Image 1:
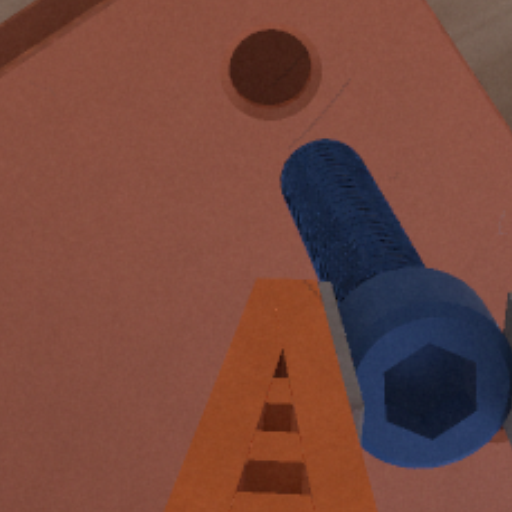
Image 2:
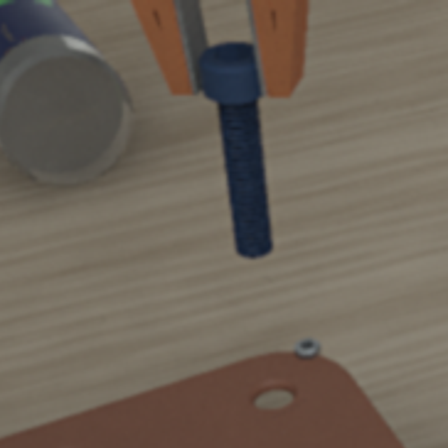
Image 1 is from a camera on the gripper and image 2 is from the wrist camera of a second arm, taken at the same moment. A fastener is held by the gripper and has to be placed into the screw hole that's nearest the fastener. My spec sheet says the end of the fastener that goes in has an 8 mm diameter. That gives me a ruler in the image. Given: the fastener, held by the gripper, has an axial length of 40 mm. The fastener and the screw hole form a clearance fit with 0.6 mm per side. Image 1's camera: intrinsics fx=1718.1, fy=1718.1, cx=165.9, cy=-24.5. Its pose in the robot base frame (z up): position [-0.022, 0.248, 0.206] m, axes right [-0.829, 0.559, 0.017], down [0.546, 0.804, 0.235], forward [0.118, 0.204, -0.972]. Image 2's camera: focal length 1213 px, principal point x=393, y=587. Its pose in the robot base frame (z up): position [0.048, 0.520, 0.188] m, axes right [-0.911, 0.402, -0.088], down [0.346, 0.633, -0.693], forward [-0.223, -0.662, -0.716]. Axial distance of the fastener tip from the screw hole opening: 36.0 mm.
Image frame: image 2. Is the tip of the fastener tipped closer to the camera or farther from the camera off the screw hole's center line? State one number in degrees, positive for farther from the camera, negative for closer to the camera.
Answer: 2

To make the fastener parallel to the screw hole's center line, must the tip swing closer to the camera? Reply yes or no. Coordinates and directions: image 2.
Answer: Yes

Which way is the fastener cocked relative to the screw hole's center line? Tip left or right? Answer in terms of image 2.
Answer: Left

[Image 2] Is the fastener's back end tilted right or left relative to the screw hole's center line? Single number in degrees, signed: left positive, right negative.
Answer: -4

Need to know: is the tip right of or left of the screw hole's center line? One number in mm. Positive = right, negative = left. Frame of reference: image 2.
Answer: 2.1
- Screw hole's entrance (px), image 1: x=271, y=72
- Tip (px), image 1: x=322, y=178
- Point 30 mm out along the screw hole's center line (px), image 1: x=295, y=165
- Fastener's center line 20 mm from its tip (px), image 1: x=369, y=270
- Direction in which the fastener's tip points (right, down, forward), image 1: [-0.09, -0.24, 0.97]
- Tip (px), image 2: x=254, y=249
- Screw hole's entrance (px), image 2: x=272, y=393
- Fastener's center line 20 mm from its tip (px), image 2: x=243, y=157
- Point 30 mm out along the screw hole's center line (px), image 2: x=249, y=277
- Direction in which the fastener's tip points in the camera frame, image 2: [0.01, 0.68, 0.73]
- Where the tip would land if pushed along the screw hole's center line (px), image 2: x=281, y=391
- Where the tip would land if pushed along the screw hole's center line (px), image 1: x=288, y=63

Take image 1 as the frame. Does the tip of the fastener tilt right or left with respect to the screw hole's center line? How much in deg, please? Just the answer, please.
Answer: 4 degrees left
